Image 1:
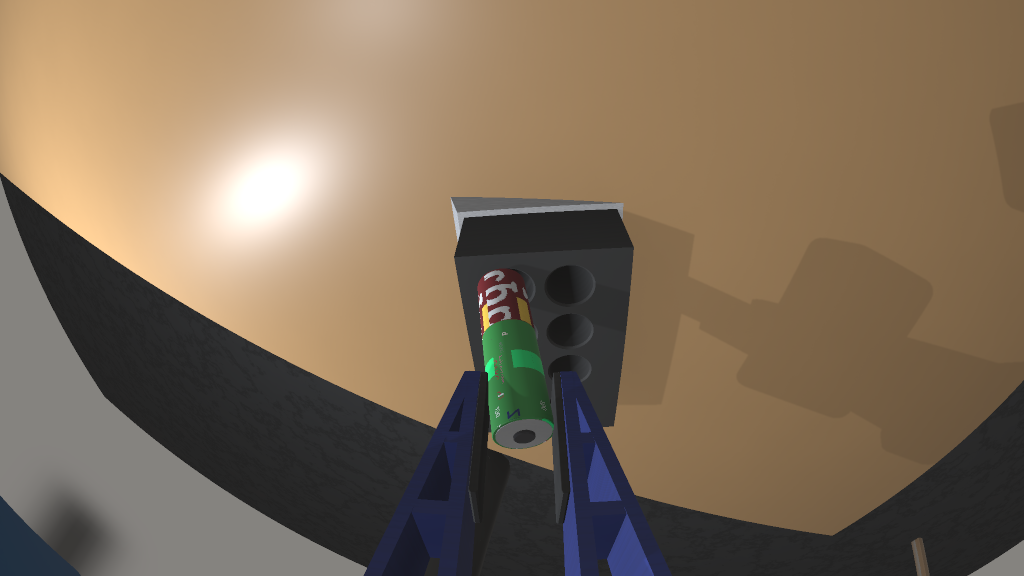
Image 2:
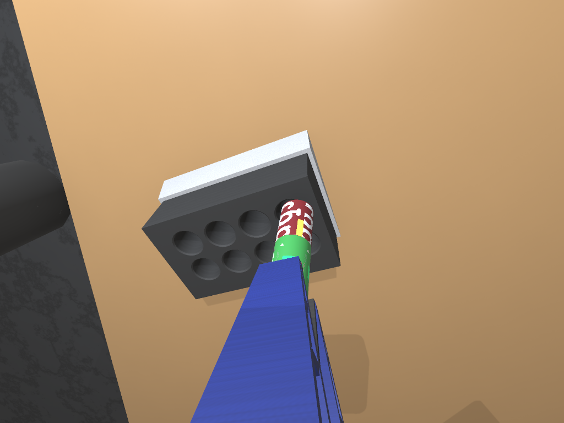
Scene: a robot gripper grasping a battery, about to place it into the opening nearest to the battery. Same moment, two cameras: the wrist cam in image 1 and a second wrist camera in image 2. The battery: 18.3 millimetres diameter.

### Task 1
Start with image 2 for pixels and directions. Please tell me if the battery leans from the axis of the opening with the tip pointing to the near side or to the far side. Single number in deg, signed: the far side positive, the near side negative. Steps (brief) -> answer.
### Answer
If it were straight, the battery would be seen about 32° from end-on
It's seen about 42° from end-on
Its rear end leans 42 - 32 = 10° to the far side, so its tip points to the near side
=> -10
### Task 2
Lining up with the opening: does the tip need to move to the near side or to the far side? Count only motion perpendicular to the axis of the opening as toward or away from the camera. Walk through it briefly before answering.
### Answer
Image 2: tip at (297, 211), opening at (291, 213)
Image 1: tip at (501, 286), opening at (509, 289)
Let g be the gap along the axis, d the offset away from image 2's camera, and s the offset to the right in image 2
s ≈ 3.4 mm
In image 2 it looks -1.4 mm out along the axis: 0.54 g + 0.84 d - 0.02 s = -1.4
In image 1 it looks -3.4 mm across the axis (right is positive): 0.96 d + 0.28 s = -3.4
Solving: g = 4.6 mm, d = -4.5 mm
=> Far side
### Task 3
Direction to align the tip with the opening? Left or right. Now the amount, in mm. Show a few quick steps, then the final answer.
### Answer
Tip at (297, 211), opening at (291, 213)
Gap along the axis ≈ 4.5 mm
Pushed straight in, it lands at (297, 207)
Its miss has a component of 5.9 px right
Scale that way ≈ 1.7 px/mm
Offset = 5.9 / 1.7 = 3.5 mm
=> 3.5 mm left
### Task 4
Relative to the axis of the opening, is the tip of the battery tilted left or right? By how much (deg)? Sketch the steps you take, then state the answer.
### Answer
Tip at (297, 211)
30 mm back along its center line: (292, 251)
If it were straight, that would be at (296, 244)
The difference has a component of 3.3 px left
At about 2.04 px/mm, that's 3.3 / 2.04 = 1.6 mm
Its rear end leans asin(1.6 / 30) = 3° that way, so its tip points right
=> 3° right
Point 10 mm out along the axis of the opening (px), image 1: (509, 304)
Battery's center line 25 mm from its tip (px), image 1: (508, 333)
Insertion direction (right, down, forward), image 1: [0.02, -0.57, 0.82]
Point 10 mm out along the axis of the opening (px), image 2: (290, 223)
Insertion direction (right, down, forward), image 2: [0.06, -0.54, 0.84]
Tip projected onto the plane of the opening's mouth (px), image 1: (501, 279)
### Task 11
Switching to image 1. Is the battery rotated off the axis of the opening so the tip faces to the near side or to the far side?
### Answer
Near side
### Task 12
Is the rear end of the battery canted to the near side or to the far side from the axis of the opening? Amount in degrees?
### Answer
5° to the far side
